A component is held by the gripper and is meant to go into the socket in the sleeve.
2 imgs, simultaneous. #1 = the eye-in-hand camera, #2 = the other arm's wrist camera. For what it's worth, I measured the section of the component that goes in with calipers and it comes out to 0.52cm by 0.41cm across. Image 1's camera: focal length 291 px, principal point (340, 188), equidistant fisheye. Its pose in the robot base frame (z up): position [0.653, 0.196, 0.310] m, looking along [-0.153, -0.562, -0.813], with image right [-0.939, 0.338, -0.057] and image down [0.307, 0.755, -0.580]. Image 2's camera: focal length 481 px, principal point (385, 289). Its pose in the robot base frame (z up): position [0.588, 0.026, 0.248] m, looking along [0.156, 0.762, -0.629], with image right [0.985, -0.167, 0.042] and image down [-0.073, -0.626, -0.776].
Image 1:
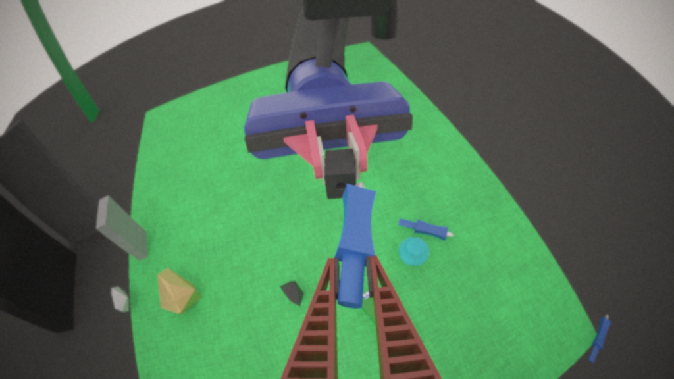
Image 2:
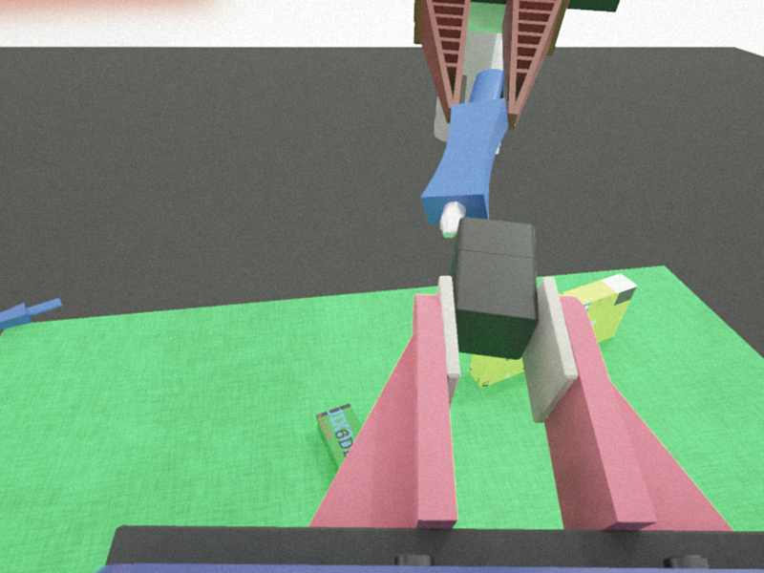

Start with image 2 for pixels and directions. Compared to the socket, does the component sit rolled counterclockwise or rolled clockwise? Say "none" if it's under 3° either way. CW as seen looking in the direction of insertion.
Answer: clockwise
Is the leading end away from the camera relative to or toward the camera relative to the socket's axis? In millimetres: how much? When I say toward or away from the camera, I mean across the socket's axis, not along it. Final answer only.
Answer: 2.5 mm toward
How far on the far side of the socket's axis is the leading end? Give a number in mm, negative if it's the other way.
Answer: -2.5
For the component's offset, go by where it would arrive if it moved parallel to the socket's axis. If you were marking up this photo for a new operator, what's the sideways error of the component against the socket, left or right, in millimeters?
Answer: Left, 9.6 mm
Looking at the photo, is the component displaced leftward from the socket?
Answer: Yes
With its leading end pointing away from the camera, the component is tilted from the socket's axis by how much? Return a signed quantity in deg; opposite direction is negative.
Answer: -1
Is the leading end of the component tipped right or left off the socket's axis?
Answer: left
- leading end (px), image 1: (359, 183)
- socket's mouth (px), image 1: (341, 186)
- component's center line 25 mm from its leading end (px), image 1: (357, 218)
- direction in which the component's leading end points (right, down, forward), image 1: [0.10, -0.64, 0.76]
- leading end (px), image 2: (448, 235)
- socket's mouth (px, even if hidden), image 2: (490, 245)
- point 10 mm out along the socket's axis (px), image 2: (491, 214)
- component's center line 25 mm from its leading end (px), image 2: (466, 165)
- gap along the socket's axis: 0.3 mm
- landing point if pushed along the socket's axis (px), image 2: (448, 236)
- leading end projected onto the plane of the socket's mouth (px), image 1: (359, 183)
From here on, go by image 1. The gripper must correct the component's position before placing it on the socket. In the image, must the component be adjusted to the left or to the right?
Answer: To the left
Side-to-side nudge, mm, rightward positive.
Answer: -9.8 mm
